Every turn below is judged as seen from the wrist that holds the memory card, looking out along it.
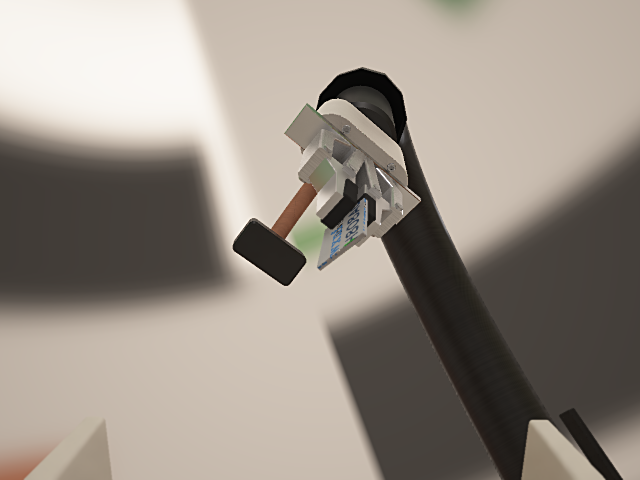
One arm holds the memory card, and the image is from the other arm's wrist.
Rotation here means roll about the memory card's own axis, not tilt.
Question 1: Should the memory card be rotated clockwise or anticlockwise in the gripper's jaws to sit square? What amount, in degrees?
7.2° clockwise
